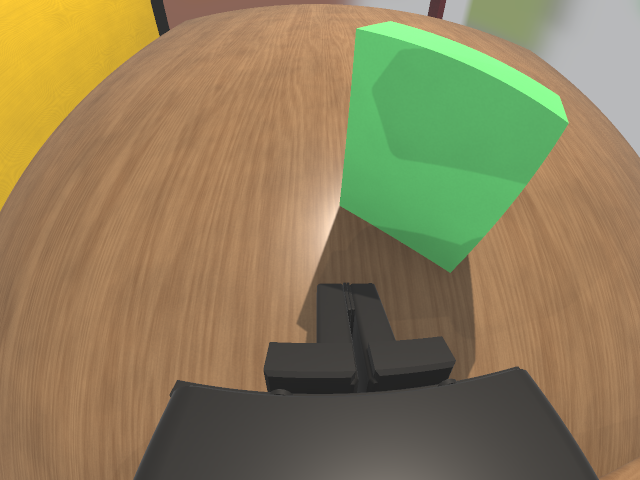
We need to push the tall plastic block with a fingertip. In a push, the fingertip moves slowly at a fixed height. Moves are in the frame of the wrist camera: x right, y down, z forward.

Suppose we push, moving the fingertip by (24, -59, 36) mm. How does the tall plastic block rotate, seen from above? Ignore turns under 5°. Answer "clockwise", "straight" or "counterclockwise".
clockwise

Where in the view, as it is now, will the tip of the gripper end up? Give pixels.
(383, 170)

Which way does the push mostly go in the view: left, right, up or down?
up

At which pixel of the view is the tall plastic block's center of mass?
(432, 157)

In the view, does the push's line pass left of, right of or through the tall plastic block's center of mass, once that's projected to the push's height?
Left of it

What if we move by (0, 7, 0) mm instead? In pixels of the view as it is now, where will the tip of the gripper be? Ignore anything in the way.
(344, 323)
